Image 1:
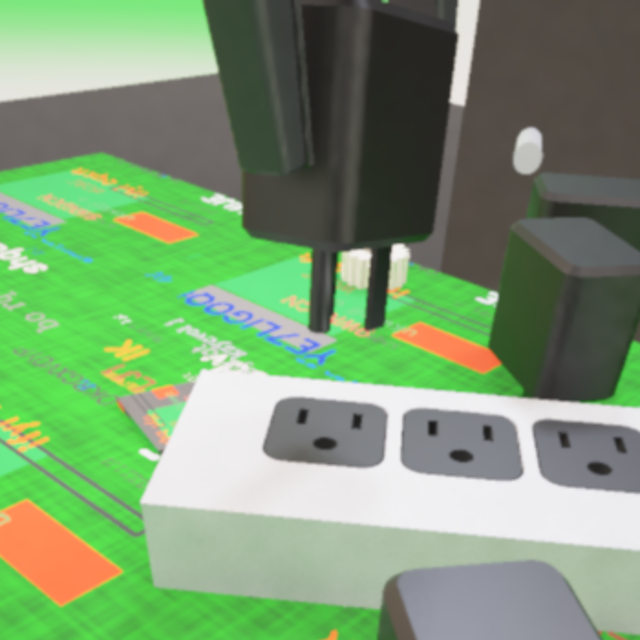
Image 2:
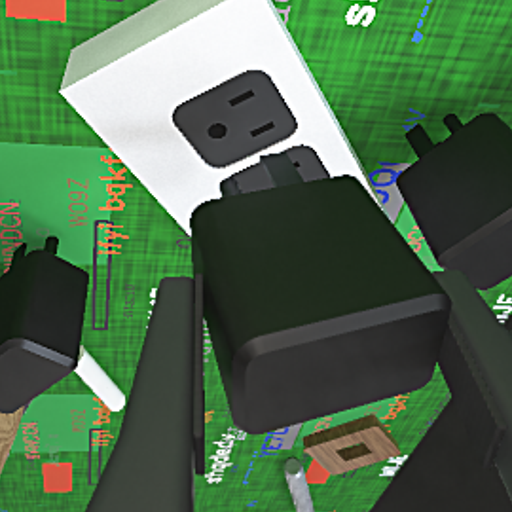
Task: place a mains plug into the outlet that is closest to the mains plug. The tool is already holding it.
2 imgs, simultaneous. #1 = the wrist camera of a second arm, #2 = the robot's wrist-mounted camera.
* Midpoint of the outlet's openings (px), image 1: (327, 430)
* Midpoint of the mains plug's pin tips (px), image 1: (335, 327)
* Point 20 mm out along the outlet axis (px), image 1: (331, 342)
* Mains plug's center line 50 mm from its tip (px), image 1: (357, 9)
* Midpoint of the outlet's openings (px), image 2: (235, 122)
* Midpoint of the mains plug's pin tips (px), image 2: (251, 179)
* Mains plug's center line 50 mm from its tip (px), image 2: (346, 373)
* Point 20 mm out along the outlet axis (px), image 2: (245, 172)
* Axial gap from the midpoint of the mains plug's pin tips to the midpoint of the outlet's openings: 22.8 mm
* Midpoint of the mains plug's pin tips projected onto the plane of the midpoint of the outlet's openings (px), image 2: (239, 121)
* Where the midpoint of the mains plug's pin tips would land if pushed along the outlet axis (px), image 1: (330, 428)

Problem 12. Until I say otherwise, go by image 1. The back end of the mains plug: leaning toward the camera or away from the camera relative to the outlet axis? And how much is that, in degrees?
Away, 11°

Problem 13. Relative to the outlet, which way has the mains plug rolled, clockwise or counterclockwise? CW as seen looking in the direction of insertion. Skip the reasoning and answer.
Clockwise

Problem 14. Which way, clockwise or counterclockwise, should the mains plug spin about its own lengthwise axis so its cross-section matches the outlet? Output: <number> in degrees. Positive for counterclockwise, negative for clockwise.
29

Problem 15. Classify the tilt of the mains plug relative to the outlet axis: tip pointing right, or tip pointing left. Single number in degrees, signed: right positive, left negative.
-1

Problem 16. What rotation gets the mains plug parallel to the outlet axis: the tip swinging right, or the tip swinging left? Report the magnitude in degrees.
Right, 1°

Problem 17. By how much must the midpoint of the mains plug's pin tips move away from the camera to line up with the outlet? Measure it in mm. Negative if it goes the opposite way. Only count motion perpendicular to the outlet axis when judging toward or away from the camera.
-0.9

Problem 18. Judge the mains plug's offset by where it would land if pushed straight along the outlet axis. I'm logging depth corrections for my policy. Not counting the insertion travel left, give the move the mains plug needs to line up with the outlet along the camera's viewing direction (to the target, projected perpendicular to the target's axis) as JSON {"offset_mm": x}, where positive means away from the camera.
{"offset_mm": -0.9}

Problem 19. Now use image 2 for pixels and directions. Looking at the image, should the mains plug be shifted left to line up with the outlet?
Yes

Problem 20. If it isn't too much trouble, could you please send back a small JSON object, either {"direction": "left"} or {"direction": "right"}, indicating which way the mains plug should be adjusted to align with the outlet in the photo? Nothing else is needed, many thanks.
{"direction": "left"}
